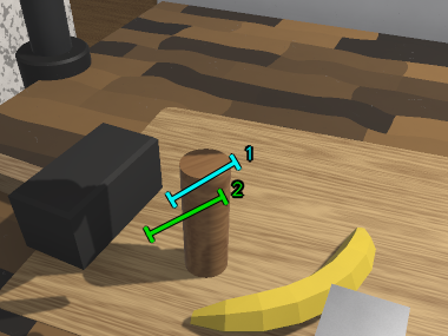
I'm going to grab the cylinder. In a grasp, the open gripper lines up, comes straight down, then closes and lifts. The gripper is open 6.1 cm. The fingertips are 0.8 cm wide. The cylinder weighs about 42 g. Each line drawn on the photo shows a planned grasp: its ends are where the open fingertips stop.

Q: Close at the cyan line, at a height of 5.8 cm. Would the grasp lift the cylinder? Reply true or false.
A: false
